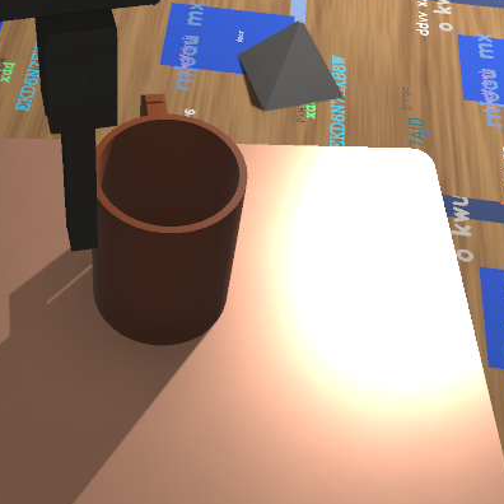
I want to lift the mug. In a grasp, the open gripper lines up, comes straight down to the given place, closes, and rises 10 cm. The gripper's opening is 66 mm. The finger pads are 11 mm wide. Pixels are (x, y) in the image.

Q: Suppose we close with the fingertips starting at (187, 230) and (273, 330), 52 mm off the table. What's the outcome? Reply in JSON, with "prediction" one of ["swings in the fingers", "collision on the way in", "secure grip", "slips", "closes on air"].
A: {"prediction": "secure grip"}
